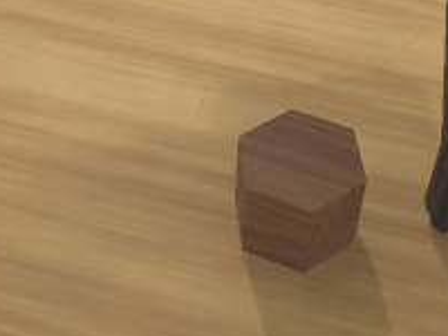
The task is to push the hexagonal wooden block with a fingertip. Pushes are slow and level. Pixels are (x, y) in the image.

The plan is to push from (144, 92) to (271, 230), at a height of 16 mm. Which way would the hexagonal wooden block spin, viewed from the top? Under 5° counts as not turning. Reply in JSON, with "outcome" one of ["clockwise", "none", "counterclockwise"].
{"outcome": "counterclockwise"}
